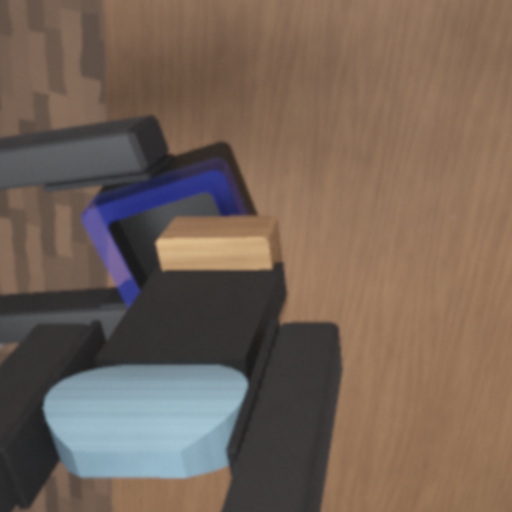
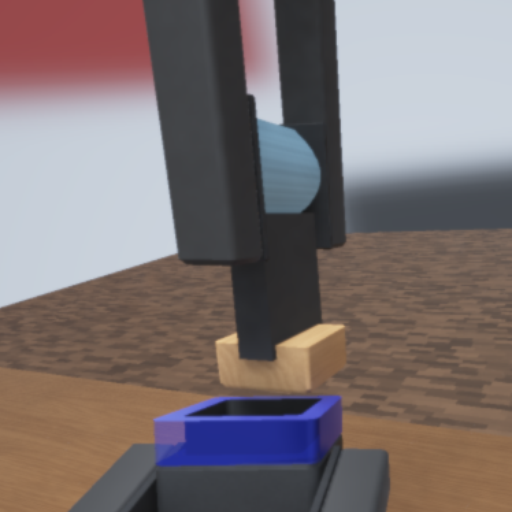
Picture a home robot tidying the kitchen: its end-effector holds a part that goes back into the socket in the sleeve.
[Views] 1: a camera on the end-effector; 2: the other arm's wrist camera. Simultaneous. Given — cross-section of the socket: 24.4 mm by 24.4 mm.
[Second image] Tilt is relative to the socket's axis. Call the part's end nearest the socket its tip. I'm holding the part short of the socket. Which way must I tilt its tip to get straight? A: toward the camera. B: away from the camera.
A
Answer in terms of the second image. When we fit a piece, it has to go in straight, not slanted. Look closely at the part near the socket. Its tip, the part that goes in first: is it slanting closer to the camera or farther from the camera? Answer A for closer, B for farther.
B
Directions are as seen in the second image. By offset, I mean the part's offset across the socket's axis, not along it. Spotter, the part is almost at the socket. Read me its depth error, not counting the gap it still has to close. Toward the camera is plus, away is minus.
-10.7 mm
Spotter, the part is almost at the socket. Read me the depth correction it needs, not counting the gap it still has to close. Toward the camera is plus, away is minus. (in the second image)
+10.7 mm
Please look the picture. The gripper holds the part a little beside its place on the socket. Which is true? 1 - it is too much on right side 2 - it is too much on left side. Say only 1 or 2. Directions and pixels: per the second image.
1
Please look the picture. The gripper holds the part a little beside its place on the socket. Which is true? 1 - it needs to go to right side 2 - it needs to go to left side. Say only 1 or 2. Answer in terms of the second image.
2
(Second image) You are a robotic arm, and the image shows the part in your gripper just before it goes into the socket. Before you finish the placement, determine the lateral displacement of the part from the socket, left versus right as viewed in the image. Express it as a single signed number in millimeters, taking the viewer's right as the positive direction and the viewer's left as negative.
+6.6 mm
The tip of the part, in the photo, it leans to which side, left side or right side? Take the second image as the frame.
right
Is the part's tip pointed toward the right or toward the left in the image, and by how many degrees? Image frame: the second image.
Toward the right, 3°
